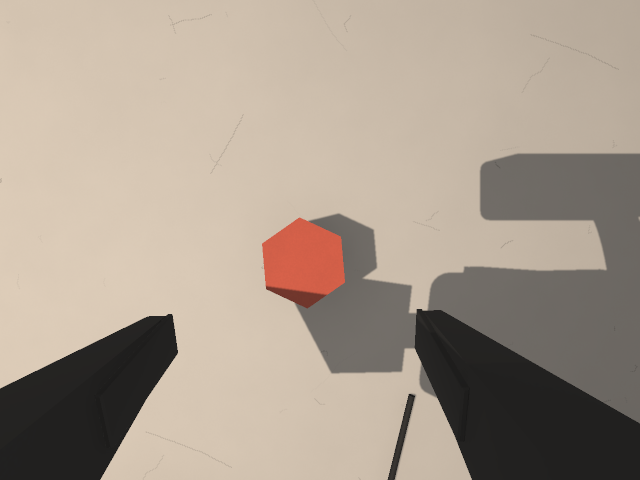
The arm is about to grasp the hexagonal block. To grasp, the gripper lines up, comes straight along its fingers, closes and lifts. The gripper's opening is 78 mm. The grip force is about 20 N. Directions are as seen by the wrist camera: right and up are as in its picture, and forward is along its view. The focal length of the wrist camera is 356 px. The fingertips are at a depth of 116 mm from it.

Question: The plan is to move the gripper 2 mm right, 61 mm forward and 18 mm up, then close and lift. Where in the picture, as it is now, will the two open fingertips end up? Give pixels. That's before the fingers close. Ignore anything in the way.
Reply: (229, 264) and (386, 260)

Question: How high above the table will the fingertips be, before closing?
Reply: 24 mm

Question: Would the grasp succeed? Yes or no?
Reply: Yes
